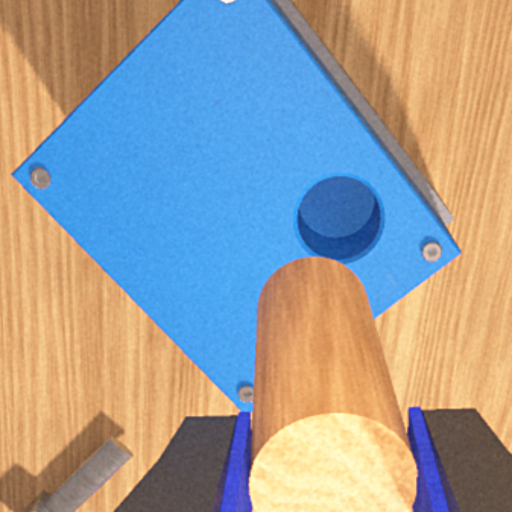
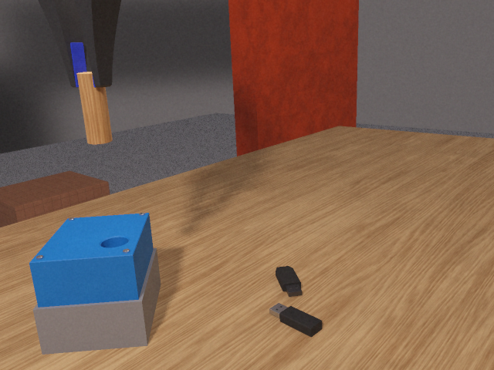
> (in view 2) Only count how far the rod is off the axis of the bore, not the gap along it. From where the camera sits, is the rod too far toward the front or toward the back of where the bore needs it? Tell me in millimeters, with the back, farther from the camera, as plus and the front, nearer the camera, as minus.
+7.9 mm
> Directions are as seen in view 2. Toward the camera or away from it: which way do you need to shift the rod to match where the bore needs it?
Toward
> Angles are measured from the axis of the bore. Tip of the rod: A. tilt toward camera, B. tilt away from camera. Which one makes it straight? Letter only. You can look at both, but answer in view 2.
A
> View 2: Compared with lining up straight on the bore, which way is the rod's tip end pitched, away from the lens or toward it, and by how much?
Away from the lens, 3°
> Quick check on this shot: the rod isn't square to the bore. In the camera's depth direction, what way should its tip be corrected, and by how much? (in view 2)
Toward the camera, 3°
